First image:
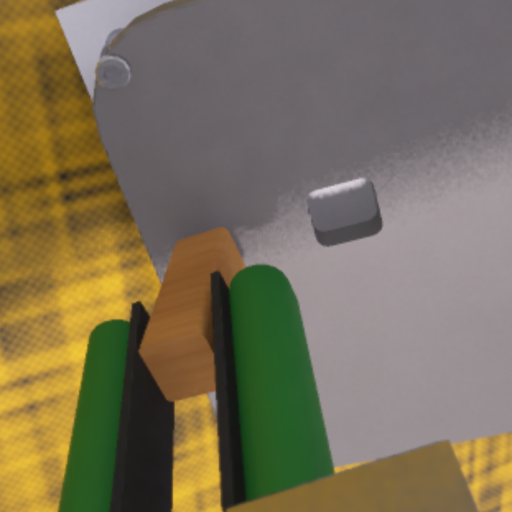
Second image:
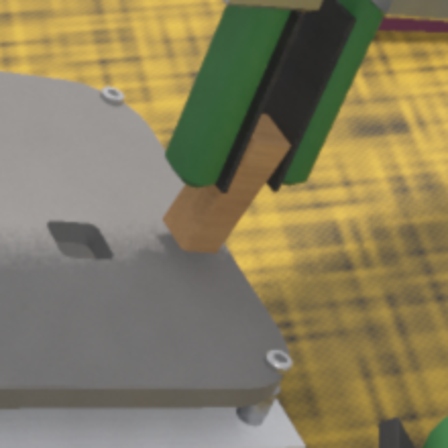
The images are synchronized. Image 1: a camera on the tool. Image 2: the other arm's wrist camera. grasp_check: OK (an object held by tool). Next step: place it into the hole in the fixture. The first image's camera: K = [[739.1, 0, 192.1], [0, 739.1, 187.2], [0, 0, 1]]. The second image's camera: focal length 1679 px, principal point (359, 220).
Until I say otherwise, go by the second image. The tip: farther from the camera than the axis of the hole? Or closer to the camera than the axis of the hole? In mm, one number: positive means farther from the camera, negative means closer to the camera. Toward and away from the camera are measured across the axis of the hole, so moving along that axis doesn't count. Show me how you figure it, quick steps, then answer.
The second image: tip at (190, 234), hole at (80, 240)
The first image: tip at (210, 258), hole at (344, 213)
Let g be the gap along the axis, d the offset away from the second image's camera, and s the offset to the right in the second image
s ≈ 16.5 mm
In the second image it looks 8.3 mm out along the axis: 0.85 g + 0.53 d - 0.02 s = 8.3
In the first image it looks -20.4 mm across the axis (right is positive): -0.62 d - 0.79 s = -20.4
Solving: g = 2.7 mm, d = 11.9 mm
=> 11.9
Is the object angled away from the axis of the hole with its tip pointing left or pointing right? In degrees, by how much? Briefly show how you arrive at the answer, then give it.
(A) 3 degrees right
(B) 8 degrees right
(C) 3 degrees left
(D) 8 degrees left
Tip at (190, 234)
20 mm back along its center line: (248, 148)
If it were straight, that would be at (234, 141)
The difference has a component of 15.9 px right
At about 5.96 px/mm, that's 15.9 / 5.96 = 2.7 mm
Its tail end leans asin(2.7 / 20) = 8° that way, so its tip points left
=> D
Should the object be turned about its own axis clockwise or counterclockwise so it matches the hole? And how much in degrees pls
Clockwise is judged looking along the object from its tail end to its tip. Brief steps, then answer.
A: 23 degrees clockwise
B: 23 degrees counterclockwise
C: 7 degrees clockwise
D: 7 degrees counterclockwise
Across its tip, its midline runs from (178, 217) to (201, 252)
Matched to the hole, that would run from (181, 218) to (199, 251)
So it's rolled about 7° counterclockwise
=> C
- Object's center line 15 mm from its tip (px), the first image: (195, 319)
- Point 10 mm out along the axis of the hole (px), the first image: (356, 251)
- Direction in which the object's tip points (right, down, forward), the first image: [0.15, -0.44, 0.88]
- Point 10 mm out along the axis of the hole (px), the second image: (101, 192)
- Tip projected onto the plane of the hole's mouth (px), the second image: (184, 246)
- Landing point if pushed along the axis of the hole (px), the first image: (210, 248)
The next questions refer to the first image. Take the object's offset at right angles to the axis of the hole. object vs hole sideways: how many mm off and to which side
20.2 mm, left
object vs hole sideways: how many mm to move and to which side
20.2 mm, right
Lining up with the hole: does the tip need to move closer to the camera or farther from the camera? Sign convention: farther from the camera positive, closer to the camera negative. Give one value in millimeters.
-2.8
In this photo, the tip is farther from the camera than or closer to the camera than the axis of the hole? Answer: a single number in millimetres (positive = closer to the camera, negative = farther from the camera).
-2.8
